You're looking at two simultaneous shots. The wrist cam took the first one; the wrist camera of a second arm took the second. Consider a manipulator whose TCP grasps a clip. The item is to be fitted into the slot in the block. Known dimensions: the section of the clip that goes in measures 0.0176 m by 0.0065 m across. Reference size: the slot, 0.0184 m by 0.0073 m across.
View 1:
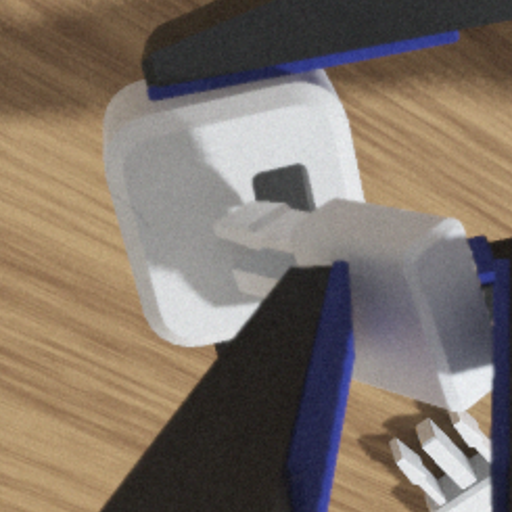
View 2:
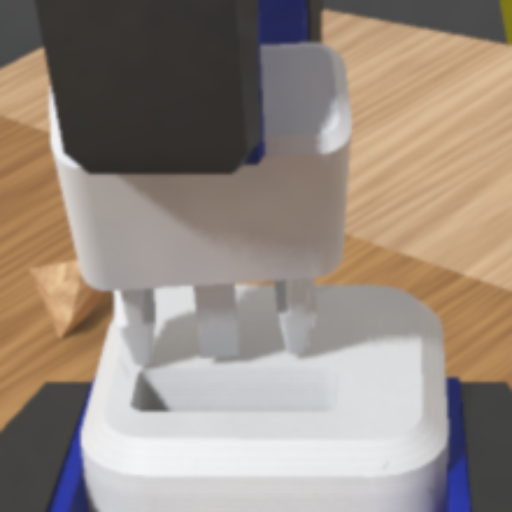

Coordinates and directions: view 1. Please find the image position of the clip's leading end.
[252, 266]
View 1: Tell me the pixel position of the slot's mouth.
[292, 233]
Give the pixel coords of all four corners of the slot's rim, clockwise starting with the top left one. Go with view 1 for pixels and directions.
[249, 174], [305, 161], [334, 289], [279, 303]
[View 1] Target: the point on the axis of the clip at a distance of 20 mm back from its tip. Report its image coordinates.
[354, 291]
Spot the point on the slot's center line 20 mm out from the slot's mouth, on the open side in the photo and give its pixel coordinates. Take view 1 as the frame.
[313, 296]
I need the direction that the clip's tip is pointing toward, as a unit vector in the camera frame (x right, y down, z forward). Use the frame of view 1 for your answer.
[-0.68, -0.14, 0.72]
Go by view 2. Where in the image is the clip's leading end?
[218, 327]
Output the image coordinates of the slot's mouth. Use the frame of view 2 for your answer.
[235, 389]
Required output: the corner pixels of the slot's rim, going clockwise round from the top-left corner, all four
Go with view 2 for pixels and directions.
[138, 367], [339, 367], [337, 412], [128, 411]
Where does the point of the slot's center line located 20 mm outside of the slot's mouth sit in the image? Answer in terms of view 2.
[225, 189]
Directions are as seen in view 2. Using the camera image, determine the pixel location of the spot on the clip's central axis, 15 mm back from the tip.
[211, 249]
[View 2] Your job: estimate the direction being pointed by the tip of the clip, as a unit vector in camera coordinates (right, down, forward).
[-0.02, 0.42, 0.91]
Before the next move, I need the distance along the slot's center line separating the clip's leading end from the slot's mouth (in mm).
2.9
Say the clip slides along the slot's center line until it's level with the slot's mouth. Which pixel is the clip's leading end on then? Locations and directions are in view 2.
[219, 354]
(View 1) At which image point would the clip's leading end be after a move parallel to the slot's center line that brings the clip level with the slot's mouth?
[250, 257]
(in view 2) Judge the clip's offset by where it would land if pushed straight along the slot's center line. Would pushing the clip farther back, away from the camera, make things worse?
Yes
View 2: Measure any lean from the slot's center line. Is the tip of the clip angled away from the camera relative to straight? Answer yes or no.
yes
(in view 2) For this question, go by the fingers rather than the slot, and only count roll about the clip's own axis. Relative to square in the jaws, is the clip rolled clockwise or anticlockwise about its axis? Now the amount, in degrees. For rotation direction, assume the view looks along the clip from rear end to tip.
20° anticlockwise
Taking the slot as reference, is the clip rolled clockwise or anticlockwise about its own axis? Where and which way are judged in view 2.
anticlockwise
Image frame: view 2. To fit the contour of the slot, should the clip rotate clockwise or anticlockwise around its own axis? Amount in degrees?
7° clockwise
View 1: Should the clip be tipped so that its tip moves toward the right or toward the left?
Its tip should move toward the right.
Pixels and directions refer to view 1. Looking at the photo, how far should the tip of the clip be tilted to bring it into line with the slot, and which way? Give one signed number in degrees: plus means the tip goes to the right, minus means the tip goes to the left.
33°
